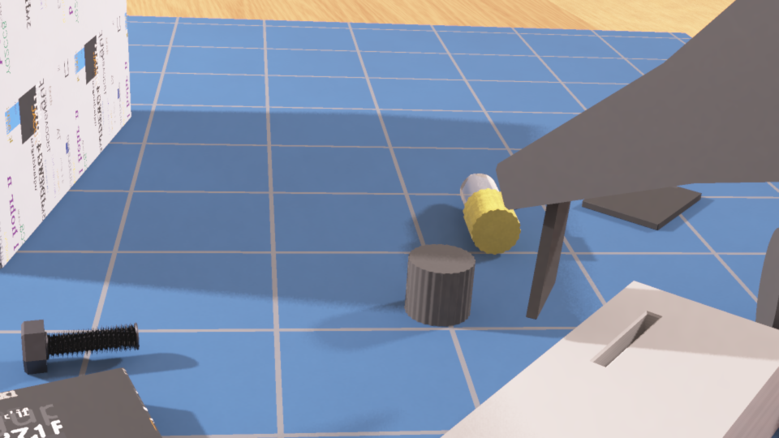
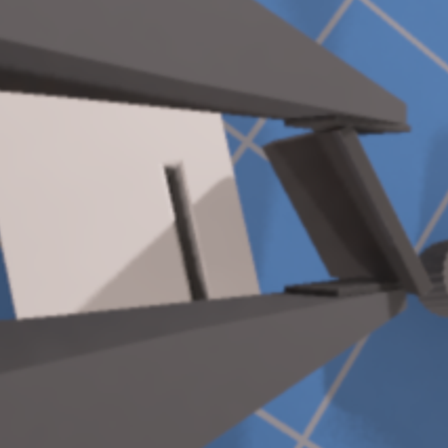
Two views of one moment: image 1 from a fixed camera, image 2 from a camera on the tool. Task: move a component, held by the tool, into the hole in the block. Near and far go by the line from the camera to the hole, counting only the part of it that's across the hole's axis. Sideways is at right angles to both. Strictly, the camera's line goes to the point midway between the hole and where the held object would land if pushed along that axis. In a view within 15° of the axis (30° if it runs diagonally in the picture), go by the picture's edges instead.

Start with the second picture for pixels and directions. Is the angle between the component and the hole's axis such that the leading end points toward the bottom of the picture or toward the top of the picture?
Up
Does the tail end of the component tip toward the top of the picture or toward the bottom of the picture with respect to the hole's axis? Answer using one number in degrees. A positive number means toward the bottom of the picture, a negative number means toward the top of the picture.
8.6
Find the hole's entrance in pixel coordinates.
x=188, y=240
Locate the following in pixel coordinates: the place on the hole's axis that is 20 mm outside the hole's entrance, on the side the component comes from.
x=214, y=224
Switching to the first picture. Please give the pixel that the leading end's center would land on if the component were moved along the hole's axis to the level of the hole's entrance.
x=540, y=308
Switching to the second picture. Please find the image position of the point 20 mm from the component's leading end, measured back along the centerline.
x=349, y=210
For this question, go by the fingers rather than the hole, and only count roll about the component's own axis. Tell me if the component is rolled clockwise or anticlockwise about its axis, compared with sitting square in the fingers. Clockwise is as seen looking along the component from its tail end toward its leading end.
Anticlockwise
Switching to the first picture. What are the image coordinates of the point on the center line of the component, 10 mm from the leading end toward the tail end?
x=550, y=251
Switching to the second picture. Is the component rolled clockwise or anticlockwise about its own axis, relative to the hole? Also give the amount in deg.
18.6 degrees anticlockwise
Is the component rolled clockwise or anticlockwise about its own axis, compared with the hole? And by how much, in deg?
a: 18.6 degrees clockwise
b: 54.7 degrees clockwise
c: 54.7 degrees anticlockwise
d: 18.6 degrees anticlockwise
d
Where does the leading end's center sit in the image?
x=301, y=210
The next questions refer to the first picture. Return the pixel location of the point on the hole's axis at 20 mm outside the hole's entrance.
x=644, y=242
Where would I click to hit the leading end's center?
x=541, y=299
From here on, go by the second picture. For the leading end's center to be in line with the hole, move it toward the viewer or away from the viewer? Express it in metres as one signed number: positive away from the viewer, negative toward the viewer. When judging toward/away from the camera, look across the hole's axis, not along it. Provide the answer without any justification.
-0.018
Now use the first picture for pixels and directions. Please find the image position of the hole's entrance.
x=627, y=337
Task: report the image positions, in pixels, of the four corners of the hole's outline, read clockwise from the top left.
x=592, y=360, x=647, y=312, x=659, y=316, x=605, y=365
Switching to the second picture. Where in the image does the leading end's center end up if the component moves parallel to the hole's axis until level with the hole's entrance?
x=297, y=211
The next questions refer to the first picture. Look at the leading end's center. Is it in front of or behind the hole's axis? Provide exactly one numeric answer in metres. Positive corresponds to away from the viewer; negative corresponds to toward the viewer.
0.006
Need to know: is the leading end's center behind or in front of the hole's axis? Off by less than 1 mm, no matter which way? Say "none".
Behind
